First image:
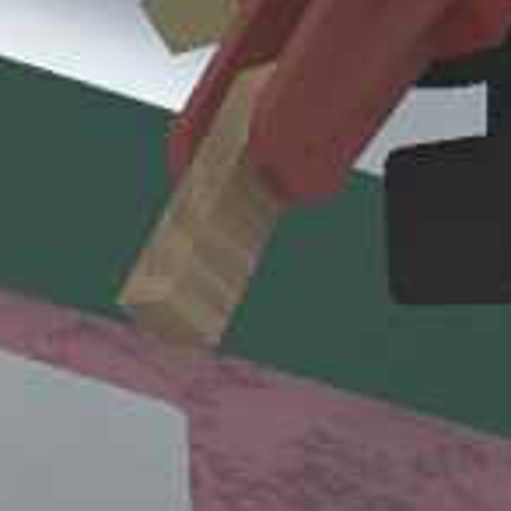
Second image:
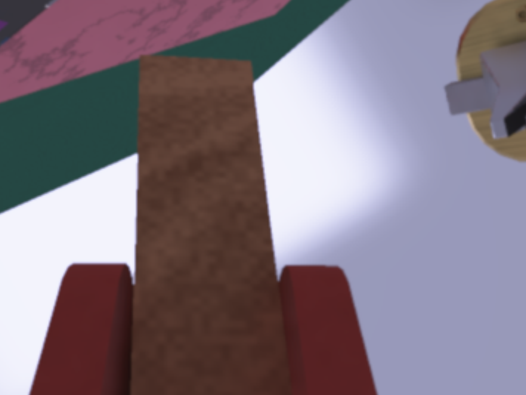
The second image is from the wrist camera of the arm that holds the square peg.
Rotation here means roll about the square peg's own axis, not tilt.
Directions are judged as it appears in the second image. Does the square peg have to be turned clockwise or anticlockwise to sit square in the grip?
Anticlockwise
